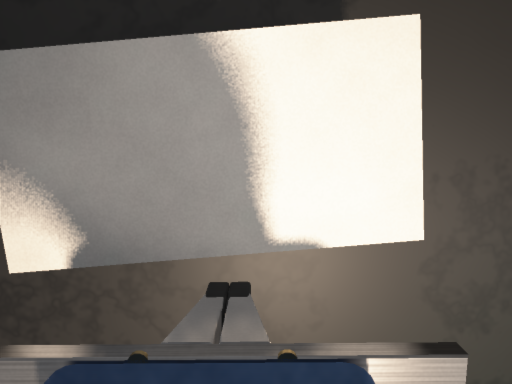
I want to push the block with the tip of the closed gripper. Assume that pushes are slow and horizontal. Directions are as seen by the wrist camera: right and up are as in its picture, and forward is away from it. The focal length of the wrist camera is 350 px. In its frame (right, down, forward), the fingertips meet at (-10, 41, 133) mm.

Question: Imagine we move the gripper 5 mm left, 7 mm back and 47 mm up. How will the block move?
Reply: It slides along with almost no turn.

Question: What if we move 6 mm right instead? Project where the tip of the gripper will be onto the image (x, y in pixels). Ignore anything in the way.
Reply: (245, 300)

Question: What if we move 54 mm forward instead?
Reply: (237, 269)
